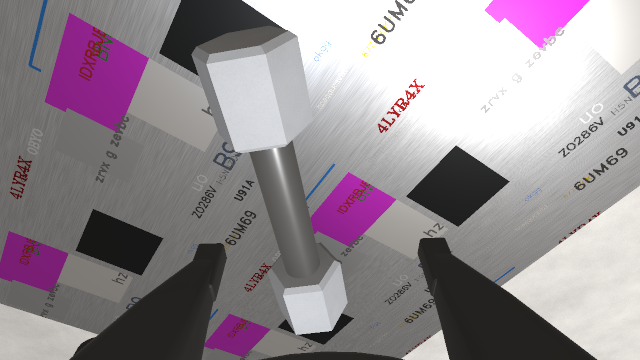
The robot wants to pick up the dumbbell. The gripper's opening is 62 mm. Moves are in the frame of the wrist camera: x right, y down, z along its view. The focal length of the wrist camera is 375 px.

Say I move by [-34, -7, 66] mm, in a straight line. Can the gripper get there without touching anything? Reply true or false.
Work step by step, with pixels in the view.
Path of the gripper's tip: [322, 248] to [252, 209]
Height above the table: 112 mm to 52 mm
Nothing is in the way.
Answer: true
